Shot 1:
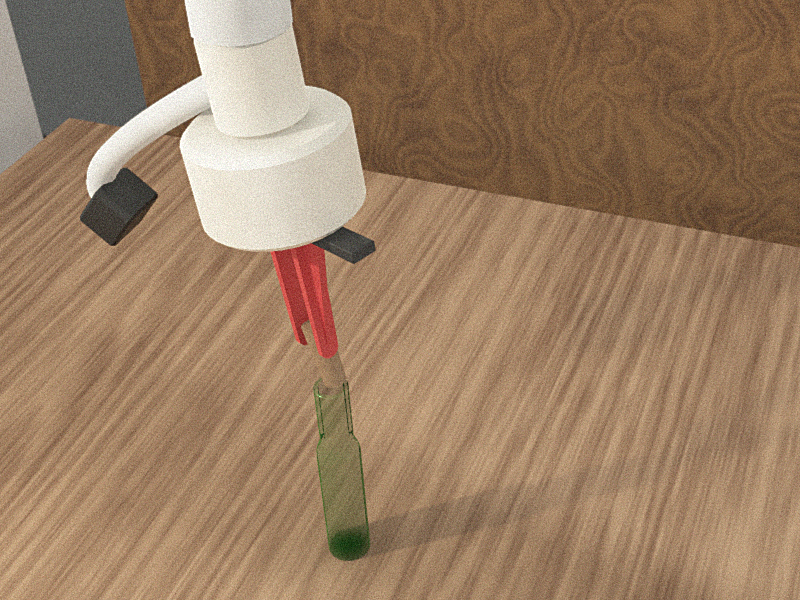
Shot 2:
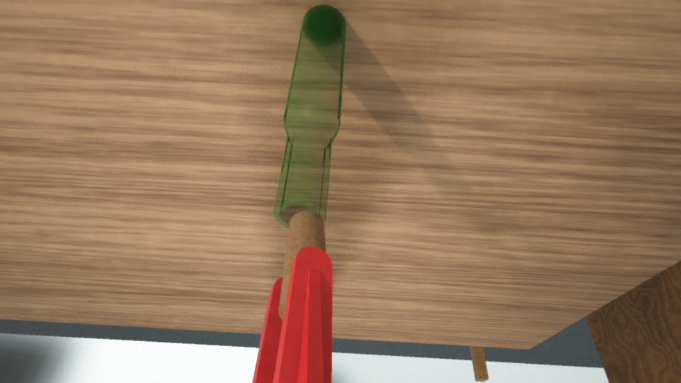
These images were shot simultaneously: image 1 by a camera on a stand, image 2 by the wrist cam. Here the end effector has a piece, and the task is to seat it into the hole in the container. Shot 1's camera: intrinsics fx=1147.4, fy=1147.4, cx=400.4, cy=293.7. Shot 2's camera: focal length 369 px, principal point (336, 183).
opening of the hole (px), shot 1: (330, 386)
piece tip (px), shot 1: (335, 380)
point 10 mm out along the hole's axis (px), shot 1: (329, 371)
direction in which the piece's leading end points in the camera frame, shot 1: [0.28, 0.86, 0.43]
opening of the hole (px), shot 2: (299, 216)
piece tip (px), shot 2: (306, 224)
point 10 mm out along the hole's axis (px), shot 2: (296, 242)
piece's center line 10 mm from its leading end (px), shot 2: (306, 245)
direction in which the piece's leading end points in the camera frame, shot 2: [-0.05, -0.58, 0.81]
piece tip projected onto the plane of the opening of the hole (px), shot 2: (307, 219)
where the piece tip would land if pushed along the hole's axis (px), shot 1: (335, 383)
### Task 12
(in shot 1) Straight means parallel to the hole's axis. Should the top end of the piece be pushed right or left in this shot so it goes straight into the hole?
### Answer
Right.
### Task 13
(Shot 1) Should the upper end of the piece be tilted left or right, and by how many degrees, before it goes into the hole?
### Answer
Right, 12 degrees
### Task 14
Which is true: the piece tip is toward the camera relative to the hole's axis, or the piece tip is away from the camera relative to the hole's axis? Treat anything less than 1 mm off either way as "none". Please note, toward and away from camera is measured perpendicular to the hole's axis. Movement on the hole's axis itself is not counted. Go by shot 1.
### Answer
away
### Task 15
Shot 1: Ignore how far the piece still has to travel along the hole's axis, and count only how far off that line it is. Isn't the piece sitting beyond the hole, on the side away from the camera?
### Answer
Yes
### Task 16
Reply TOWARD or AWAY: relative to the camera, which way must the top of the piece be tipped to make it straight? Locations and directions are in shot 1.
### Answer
TOWARD
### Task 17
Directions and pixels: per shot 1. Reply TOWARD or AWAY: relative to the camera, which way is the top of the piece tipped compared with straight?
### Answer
AWAY
